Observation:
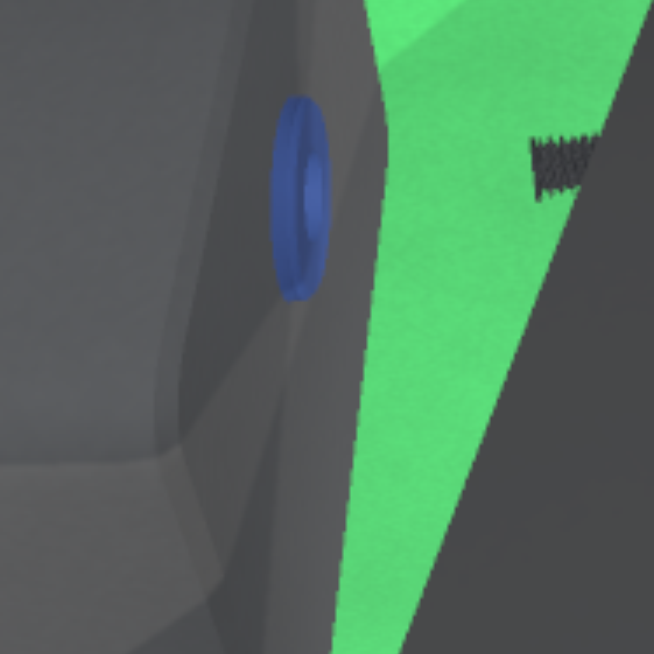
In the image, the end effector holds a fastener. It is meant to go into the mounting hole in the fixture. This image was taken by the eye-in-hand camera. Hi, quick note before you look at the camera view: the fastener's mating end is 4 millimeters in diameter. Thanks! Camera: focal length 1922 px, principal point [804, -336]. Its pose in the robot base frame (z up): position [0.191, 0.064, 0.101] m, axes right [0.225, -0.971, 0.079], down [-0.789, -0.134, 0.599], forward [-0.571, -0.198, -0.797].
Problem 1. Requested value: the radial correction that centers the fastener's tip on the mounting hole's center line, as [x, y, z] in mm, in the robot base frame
[-0.1, 0.0, 0.9]

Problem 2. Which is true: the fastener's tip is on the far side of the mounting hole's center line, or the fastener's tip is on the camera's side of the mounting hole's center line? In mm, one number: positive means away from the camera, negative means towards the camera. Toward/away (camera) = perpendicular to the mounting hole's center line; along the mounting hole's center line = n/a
+1

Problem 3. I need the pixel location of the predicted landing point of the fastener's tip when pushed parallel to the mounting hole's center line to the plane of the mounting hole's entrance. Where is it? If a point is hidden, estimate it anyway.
[315, 182]

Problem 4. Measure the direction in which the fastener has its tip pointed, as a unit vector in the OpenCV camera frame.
[-0.98, 0.10, -0.18]

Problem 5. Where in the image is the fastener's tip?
[532, 169]

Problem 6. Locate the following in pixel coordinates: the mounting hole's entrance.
[313, 196]

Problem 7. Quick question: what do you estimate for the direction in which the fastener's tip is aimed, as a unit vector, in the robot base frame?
[-0.20, 0.97, 0.12]

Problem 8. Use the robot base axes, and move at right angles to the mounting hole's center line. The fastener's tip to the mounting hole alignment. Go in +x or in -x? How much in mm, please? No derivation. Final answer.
0 mm

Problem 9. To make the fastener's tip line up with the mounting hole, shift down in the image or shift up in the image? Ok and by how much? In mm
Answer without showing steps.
1 mm down

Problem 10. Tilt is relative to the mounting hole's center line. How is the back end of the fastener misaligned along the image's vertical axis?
Tilted up

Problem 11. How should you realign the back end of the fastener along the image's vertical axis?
Tilt it down
